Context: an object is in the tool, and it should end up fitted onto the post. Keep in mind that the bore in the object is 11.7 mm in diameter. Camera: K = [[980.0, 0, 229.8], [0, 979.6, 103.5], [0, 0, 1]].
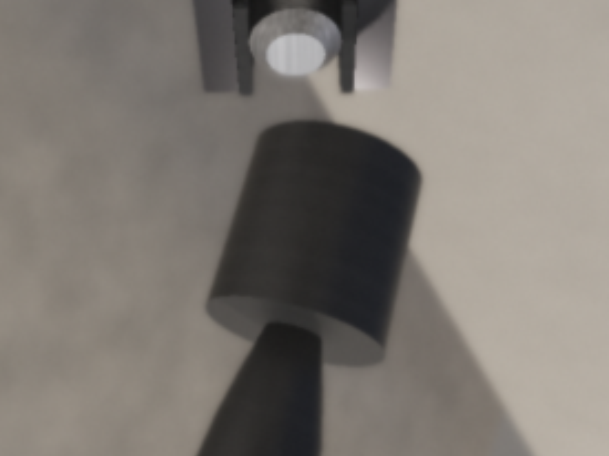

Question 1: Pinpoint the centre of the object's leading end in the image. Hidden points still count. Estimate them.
(338, 162)

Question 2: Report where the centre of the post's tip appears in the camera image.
(295, 55)

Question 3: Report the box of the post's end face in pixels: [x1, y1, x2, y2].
[266, 33, 324, 75]

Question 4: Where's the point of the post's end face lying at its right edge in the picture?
(325, 53)

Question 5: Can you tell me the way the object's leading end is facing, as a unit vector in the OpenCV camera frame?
[0.28, -0.85, 0.45]

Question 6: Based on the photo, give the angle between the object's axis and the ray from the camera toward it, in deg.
64.6

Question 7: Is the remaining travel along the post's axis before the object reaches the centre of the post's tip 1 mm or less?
No

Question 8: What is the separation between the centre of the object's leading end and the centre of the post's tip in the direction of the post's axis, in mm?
10.8

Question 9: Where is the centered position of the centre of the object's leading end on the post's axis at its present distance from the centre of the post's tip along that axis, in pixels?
(297, 125)

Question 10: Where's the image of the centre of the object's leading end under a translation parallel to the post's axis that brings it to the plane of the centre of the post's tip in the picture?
(334, 92)

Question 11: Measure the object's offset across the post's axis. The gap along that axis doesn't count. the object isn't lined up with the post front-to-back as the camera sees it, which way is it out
back, away from the camera

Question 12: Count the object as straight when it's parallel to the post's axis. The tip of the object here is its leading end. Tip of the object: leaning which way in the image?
Right

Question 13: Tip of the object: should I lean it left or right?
Left.

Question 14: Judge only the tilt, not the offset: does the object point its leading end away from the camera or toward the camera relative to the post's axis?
Toward

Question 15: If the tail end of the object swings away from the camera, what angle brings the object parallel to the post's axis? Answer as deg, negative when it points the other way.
-13.3
